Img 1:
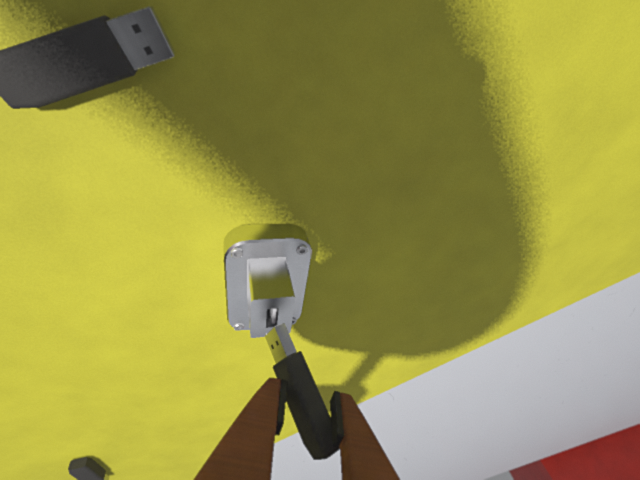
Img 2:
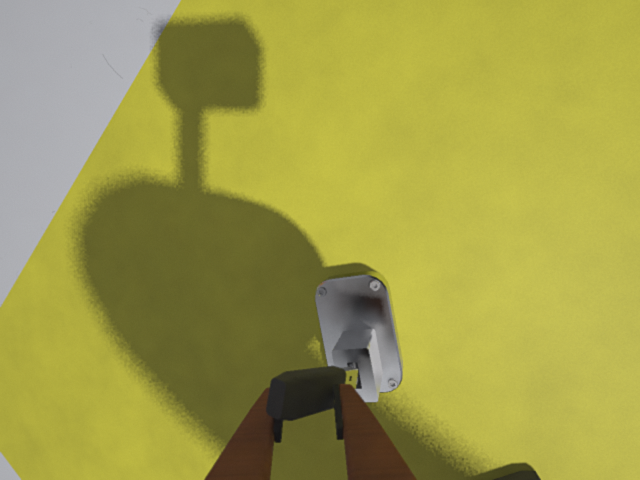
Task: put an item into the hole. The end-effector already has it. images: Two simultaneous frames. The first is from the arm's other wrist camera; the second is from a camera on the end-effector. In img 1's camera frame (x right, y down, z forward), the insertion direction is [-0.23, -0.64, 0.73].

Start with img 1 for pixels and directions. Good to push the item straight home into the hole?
No. Swing the item's rear end 14° left and 26° toward the camera, pivoting on its leading end. Turn it 12° counterclockwise, as seen from its rear end. Then push it straight in.
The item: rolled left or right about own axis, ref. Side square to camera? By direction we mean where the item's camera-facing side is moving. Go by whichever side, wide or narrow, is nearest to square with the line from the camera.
Right
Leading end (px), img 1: x=274, y=329
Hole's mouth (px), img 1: x=272, y=318
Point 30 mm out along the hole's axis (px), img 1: x=283, y=390
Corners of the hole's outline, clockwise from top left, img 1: x=266, y=309, x=279, y=307, x=277, y=326, x=265, y=328
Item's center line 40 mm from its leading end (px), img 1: x=318, y=434
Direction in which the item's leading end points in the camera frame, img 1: [-0.44, -0.84, 0.33]
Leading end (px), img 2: x=352, y=382
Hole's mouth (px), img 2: x=354, y=375
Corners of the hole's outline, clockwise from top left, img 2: x=346, y=362, x=357, y=362, x=362, y=388, x=351, y=389
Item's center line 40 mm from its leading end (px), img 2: x=289, y=395
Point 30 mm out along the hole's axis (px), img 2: x=339, y=418
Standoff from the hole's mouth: 5.3 mm
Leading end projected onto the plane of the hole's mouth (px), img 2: x=354, y=375
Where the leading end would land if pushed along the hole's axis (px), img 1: x=272, y=318
